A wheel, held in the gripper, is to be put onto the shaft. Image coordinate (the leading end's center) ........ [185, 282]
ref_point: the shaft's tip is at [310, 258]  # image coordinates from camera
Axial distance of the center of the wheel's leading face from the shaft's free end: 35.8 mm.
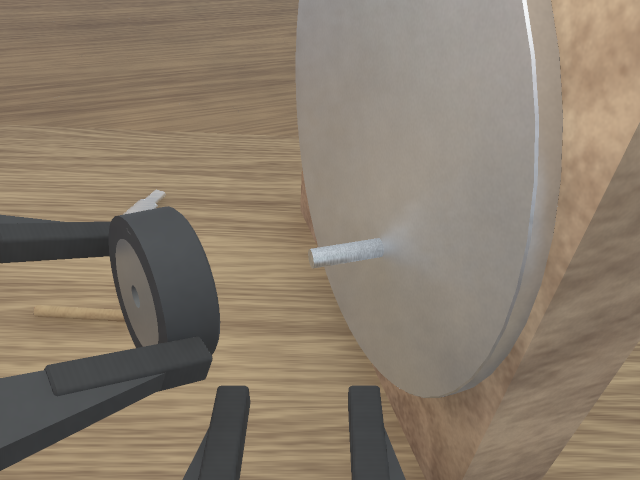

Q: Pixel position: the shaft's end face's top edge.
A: [309, 249]
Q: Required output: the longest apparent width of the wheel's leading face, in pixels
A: 157
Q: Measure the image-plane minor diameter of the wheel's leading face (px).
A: 51
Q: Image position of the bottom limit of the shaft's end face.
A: [312, 268]
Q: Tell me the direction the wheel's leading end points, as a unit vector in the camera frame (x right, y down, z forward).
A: [0.80, -0.22, 0.56]
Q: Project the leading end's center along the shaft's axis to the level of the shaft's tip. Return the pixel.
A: [306, 262]
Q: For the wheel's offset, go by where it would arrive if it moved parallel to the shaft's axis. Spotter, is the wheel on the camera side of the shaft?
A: No
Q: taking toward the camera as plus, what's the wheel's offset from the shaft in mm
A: -5.8 mm
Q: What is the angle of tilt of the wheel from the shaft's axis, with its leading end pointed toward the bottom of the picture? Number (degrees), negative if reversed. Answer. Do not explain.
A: -6
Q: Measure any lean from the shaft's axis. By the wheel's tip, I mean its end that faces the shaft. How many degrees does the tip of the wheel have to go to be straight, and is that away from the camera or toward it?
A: 19°, toward the camera
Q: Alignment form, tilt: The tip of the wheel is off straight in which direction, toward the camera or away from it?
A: The tip is off straight by 19° away from the camera.
